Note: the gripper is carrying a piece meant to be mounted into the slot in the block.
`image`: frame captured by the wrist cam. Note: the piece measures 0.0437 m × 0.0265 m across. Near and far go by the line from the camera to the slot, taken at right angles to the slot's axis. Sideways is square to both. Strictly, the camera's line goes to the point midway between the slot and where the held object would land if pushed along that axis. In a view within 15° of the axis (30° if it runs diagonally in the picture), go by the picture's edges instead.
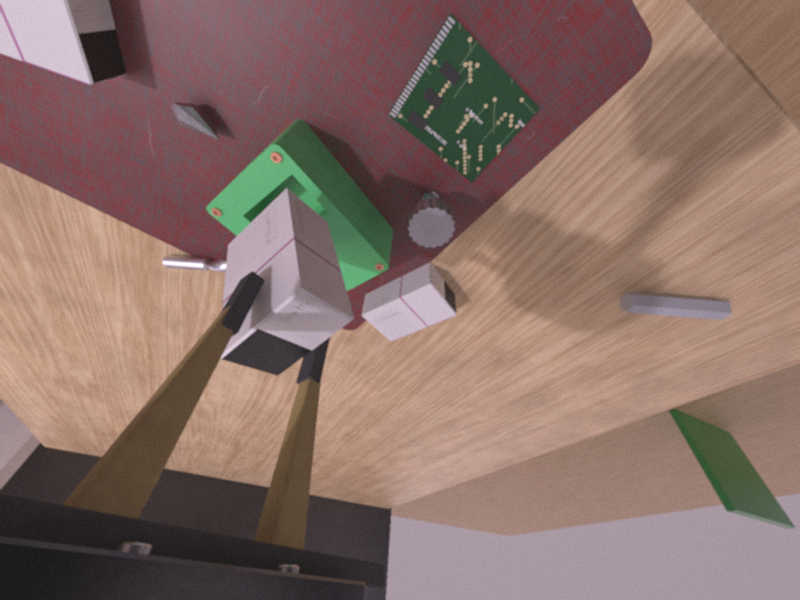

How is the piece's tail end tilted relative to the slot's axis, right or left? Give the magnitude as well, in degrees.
right, 17°
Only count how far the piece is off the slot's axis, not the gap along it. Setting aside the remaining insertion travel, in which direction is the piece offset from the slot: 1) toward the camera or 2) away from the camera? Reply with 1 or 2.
1
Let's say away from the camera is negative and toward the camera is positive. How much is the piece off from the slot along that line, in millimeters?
+8 mm
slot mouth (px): [285, 214]
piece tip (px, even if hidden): [279, 232]
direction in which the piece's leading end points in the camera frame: [-0.31, -0.70, 0.64]
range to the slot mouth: 20.2 cm
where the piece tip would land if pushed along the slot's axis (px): [293, 207]
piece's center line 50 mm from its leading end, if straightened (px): [238, 299]
